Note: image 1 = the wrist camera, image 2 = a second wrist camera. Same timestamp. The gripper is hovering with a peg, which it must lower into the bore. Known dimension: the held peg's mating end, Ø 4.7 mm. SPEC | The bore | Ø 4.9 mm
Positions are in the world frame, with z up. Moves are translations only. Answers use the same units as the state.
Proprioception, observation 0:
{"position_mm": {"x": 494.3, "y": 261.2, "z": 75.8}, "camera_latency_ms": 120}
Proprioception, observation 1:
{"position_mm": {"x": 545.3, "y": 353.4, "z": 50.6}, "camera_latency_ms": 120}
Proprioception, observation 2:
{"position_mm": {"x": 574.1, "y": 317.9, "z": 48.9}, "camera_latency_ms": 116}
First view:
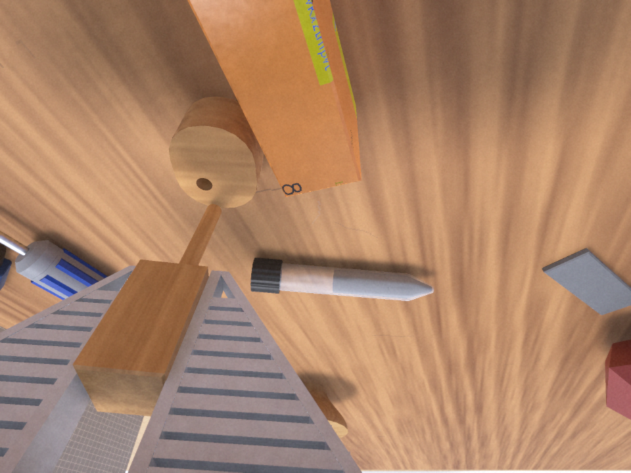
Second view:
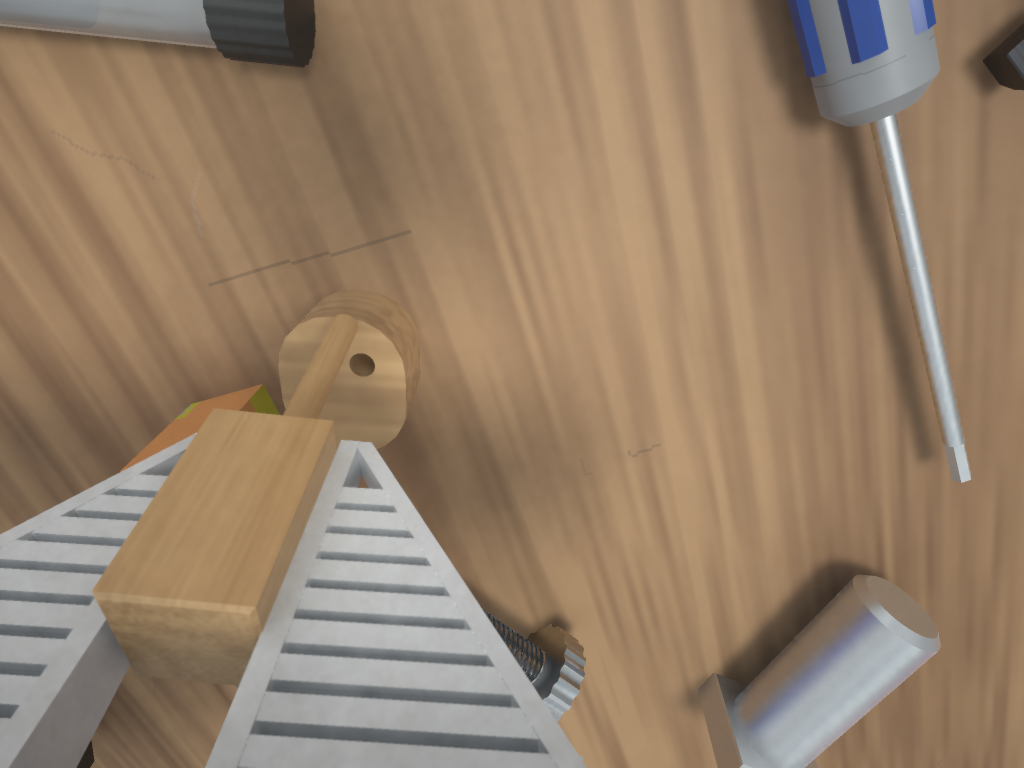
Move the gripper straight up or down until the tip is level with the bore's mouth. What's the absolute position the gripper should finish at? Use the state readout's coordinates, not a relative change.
{"x": 574.1, "y": 317.9, "z": 47.2}
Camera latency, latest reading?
116 ms
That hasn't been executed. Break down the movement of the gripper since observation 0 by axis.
{"x": 79.8, "y": 56.7, "z": -26.9}
